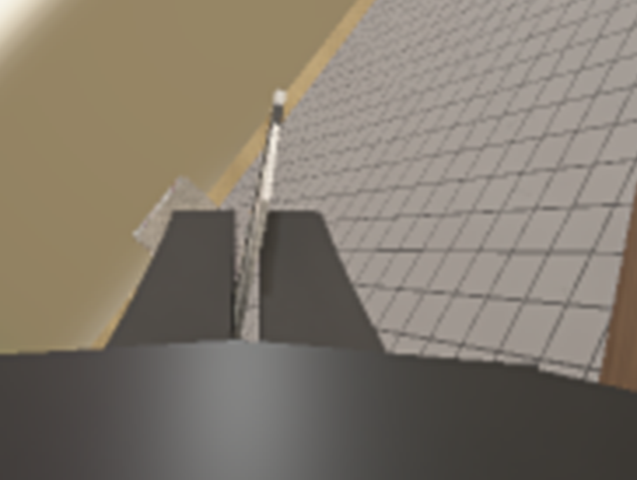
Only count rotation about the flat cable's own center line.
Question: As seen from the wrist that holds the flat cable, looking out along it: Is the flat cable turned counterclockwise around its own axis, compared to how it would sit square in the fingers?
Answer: No
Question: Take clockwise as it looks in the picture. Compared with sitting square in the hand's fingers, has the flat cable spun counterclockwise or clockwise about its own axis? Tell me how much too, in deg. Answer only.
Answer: Clockwise, 10°
